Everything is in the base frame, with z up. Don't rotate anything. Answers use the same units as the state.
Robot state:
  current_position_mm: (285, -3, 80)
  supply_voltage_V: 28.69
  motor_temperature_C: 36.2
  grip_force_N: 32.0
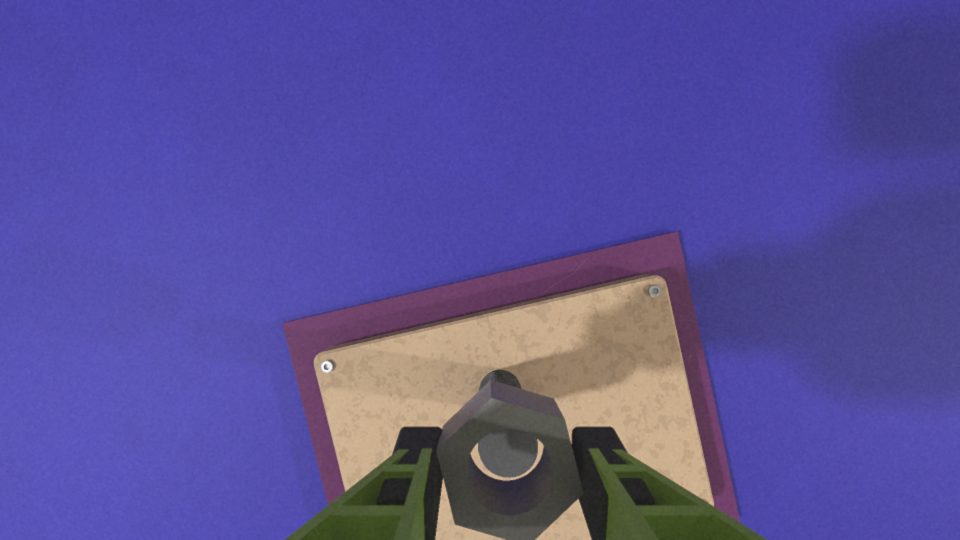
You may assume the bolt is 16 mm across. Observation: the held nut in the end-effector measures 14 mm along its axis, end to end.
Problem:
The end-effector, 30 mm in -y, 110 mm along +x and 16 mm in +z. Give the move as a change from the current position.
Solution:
(110, -30, 16)

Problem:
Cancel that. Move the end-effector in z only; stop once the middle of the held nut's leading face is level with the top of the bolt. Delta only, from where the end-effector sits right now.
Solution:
(0, 0, -14)
